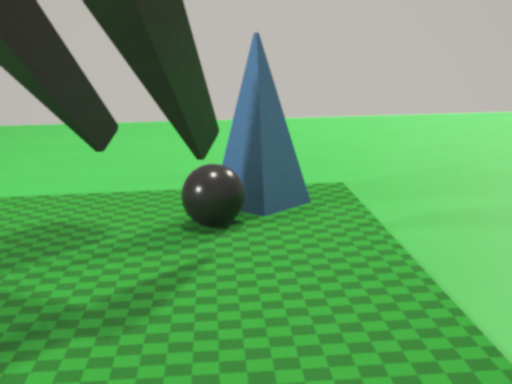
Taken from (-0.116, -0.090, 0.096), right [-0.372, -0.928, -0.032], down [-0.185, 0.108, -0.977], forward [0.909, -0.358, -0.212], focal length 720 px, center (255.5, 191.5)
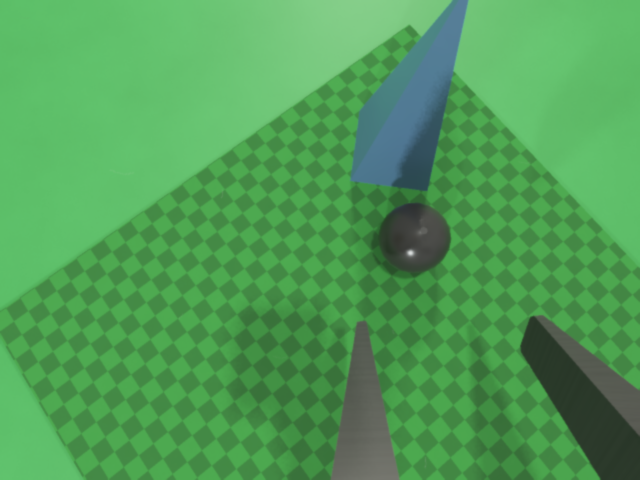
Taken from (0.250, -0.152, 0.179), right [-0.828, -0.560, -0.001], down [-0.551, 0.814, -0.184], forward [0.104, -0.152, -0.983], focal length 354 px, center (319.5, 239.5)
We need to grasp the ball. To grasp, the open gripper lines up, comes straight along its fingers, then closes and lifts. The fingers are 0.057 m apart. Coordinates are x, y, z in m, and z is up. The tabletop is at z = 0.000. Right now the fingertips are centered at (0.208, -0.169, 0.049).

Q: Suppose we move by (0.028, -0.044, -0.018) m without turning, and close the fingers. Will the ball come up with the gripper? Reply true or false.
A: false

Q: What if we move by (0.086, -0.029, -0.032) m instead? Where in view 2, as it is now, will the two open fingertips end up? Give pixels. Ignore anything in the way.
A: (238, 176) and (357, 172)

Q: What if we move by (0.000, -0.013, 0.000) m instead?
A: (383, 306) and (541, 301)
